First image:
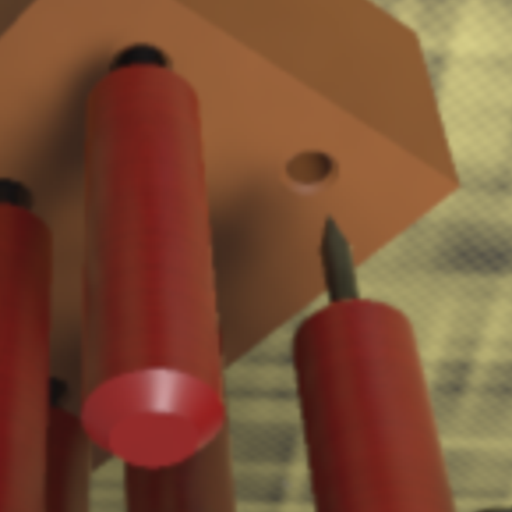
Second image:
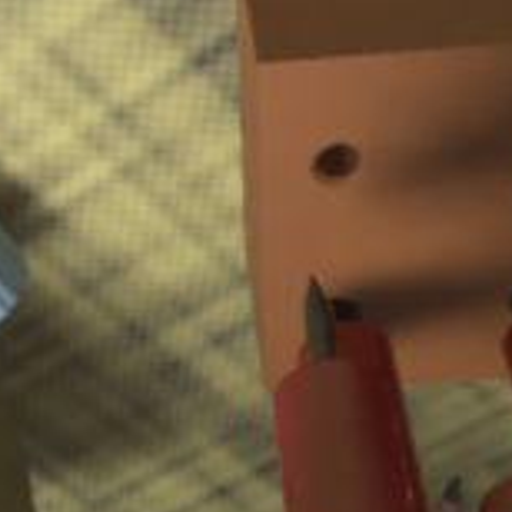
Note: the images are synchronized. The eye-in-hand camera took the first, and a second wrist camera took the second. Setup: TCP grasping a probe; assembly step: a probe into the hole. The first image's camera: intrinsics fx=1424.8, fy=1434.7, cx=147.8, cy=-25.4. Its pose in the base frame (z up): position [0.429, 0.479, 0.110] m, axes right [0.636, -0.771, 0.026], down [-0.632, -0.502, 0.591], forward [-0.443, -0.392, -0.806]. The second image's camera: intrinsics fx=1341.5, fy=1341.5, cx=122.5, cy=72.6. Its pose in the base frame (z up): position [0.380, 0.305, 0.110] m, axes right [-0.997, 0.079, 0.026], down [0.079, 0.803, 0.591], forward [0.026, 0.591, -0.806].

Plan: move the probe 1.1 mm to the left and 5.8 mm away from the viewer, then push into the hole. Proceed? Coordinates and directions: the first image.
Yes. It's already straight, so go ahead.
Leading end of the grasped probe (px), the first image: (328, 215)
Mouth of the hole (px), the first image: (310, 172)
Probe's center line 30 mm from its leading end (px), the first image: (381, 491)
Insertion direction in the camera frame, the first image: [-0.03, -0.59, 0.81]
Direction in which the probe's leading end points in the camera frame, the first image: [-0.03, -0.57, 0.82]
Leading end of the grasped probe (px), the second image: (311, 275)
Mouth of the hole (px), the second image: (339, 165)
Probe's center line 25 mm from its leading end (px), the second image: (345, 490)
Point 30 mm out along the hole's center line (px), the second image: (393, 389)
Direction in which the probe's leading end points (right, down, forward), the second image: [0.00, -0.60, 0.80]
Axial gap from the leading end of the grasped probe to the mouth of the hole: 11.9 mm
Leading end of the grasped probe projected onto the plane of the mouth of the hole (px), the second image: (296, 195)
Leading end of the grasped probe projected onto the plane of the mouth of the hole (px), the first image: (313, 129)

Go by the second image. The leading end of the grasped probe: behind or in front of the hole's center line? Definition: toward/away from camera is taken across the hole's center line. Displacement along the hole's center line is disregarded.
Behind

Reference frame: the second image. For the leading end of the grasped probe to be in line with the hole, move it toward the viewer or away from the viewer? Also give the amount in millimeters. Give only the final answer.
Toward, 3.0 mm
